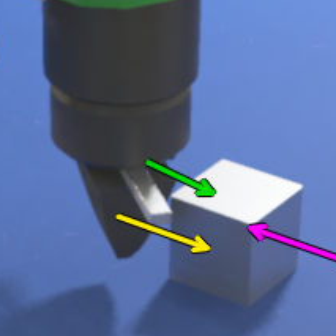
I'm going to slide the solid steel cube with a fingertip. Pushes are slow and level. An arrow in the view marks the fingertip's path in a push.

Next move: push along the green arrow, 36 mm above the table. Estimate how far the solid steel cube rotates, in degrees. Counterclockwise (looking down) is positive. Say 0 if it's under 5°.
0
